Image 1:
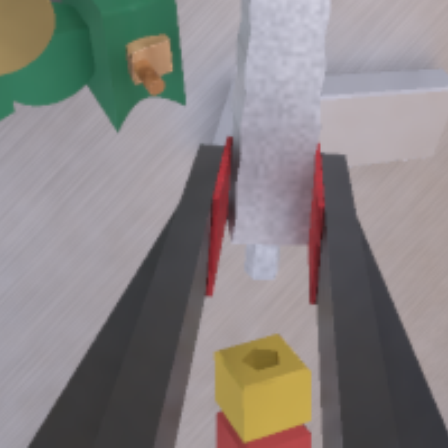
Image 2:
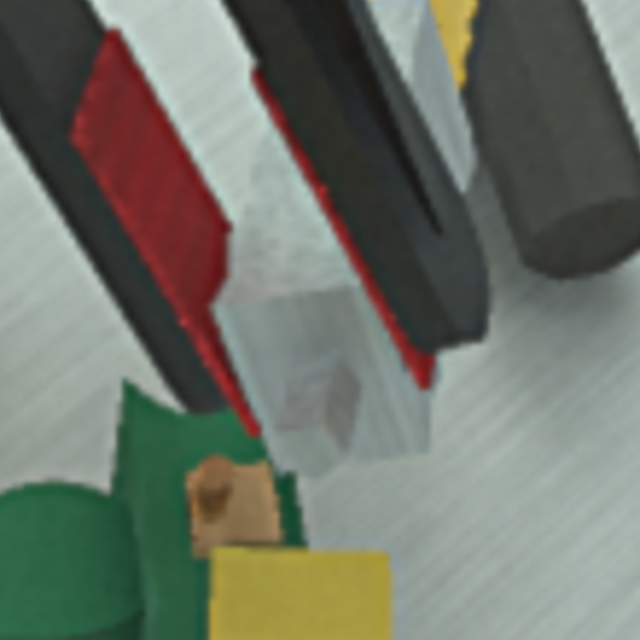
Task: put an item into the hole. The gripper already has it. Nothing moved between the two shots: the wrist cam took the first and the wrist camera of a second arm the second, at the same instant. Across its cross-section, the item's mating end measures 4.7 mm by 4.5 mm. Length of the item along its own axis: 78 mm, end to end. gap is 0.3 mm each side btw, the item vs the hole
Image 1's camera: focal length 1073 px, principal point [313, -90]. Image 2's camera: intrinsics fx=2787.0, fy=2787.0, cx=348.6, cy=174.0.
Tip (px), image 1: [261, 273]
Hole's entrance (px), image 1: [261, 358]
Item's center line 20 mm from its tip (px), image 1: [273, 127]
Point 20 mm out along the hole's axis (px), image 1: [259, 220]
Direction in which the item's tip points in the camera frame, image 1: [-0.08, 0.99, 0.07]
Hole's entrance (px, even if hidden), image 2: [301, 606]
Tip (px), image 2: [308, 453]
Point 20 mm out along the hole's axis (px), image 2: [306, 364]
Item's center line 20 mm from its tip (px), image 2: [349, 250]
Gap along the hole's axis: 12.3 mm
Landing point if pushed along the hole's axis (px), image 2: [305, 607]
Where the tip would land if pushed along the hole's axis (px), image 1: [263, 358]

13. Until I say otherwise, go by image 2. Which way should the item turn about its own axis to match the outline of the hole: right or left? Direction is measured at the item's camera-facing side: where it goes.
Right

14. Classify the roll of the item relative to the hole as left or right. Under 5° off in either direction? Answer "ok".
Left

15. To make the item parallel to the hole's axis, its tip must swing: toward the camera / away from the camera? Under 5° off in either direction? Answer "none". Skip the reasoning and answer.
none

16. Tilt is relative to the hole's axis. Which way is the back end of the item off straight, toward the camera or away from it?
Away from the camera, by 3°.

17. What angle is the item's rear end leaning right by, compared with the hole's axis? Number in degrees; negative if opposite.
7

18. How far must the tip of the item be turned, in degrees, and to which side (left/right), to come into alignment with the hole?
7 degrees, right

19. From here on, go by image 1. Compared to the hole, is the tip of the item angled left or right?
Left.

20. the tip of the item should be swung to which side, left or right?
right

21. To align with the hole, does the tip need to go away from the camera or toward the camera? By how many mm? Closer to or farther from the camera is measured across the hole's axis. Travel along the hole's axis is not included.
Toward, 0.2 mm

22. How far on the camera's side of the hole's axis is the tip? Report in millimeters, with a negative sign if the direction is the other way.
-0.2
